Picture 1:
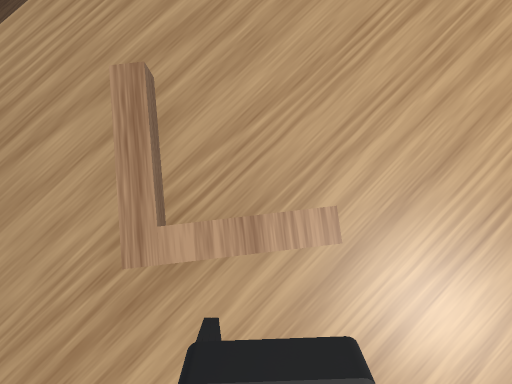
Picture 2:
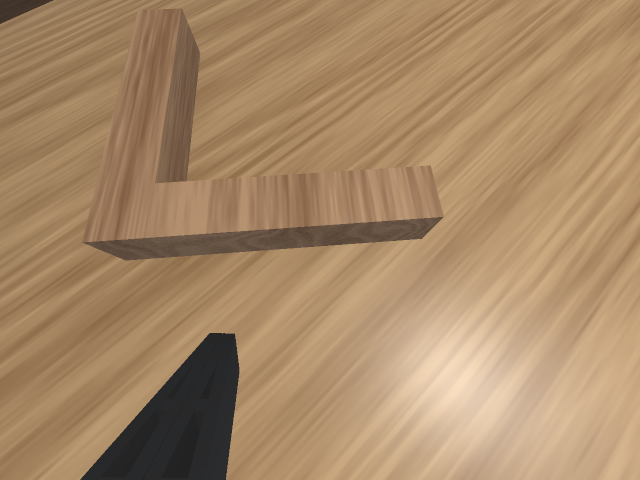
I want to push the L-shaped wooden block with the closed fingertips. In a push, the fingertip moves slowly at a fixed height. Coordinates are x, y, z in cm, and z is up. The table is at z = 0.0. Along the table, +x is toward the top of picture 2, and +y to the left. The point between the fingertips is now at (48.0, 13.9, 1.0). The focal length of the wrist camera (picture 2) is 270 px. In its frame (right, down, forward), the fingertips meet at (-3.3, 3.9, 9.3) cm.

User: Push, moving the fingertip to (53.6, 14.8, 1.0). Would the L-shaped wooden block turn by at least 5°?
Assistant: No.

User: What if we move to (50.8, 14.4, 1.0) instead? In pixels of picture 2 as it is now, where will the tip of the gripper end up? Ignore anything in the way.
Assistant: (220, 271)
